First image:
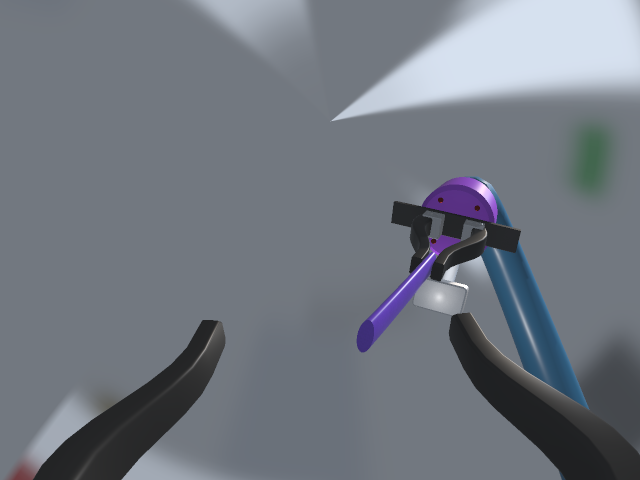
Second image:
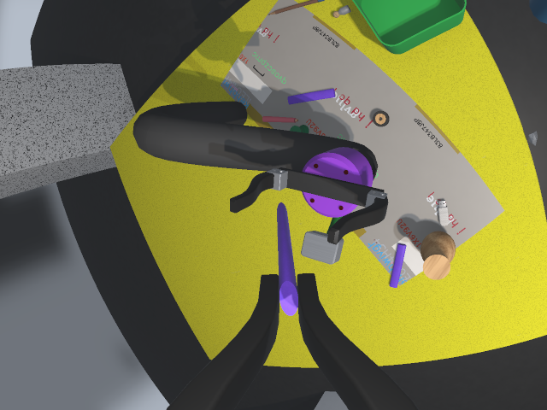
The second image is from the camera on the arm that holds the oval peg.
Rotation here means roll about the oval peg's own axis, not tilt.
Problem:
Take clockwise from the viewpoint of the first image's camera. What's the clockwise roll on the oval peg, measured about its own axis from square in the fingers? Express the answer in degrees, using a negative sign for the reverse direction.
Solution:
4

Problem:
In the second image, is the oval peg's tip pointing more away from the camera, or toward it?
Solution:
Away
